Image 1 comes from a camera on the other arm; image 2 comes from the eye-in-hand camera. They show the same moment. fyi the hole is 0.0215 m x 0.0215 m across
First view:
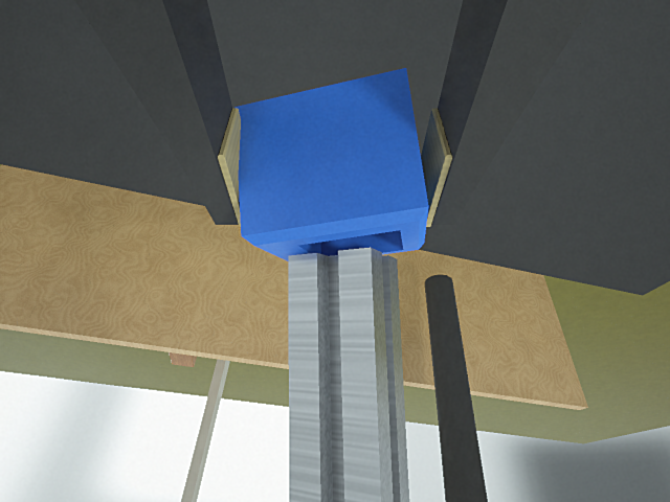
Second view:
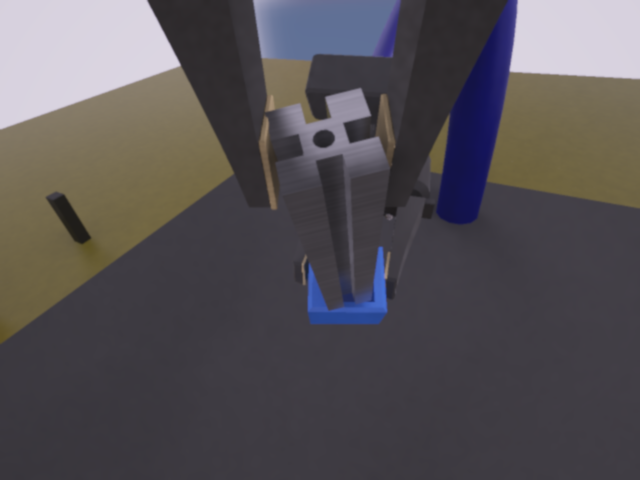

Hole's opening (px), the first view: (355, 247)
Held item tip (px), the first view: (345, 257)
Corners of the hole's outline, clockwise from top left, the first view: (297, 245), (400, 230), (403, 249), (322, 261)
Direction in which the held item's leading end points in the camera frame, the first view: [-0.02, -0.99, 0.17]
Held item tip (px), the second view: (344, 285)
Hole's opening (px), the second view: (350, 279)
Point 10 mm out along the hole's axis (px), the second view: (352, 272)
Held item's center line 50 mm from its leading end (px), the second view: (338, 246)
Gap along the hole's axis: 1.3 mm
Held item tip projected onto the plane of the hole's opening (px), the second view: (344, 286)
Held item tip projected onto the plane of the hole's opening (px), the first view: (345, 252)
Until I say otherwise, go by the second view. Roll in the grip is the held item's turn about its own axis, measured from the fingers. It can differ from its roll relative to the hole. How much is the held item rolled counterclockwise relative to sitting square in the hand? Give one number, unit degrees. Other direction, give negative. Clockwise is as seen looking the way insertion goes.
13
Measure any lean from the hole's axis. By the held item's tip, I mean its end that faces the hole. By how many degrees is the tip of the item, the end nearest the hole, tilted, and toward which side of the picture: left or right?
4° to the right
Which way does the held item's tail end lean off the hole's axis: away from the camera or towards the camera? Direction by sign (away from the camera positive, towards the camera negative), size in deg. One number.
-2
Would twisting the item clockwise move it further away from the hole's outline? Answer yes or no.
No
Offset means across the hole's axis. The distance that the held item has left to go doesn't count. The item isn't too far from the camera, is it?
No, it isn't.
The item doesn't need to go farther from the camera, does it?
Yes, it does.
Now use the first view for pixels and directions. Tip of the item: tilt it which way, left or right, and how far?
5° to the left
